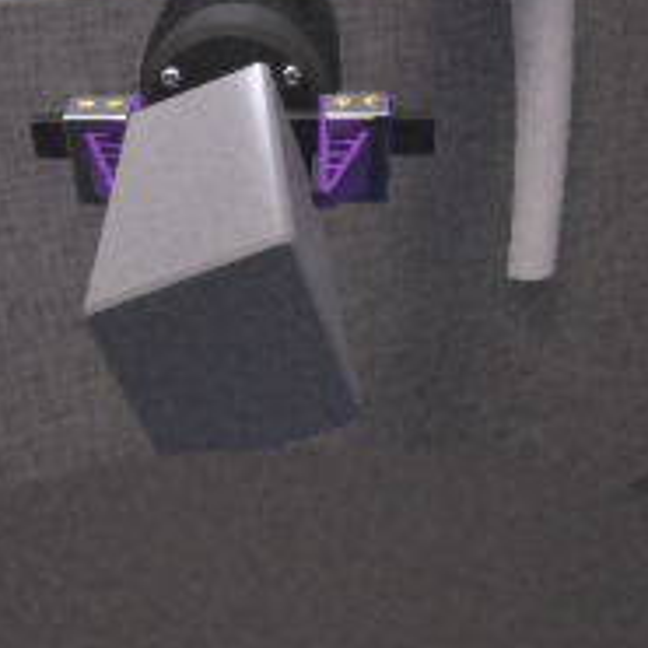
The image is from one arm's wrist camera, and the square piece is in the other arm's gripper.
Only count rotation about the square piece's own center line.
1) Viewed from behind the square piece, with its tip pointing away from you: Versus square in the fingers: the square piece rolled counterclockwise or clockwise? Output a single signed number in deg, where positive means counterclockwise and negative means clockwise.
-19
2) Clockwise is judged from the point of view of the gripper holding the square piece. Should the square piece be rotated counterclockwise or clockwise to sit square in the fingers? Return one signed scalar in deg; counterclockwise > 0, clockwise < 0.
+19
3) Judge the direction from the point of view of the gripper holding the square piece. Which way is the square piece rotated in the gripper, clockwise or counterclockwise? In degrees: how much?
19° clockwise
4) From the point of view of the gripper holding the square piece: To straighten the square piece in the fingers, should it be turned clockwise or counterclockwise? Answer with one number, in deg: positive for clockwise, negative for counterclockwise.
-19
